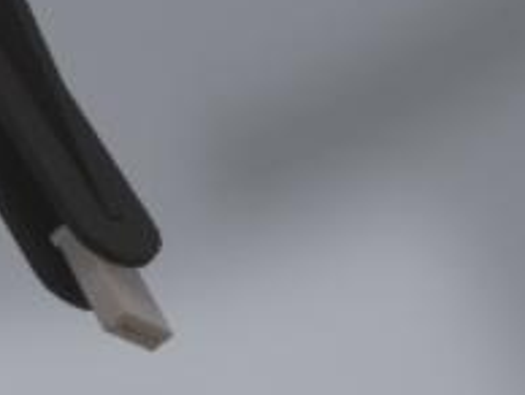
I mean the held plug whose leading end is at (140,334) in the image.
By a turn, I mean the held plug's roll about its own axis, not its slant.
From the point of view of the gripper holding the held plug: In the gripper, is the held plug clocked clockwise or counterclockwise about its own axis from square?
Counterclockwise

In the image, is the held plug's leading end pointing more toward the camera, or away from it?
Toward

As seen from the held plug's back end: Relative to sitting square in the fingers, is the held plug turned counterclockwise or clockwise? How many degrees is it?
Counterclockwise, 18 degrees
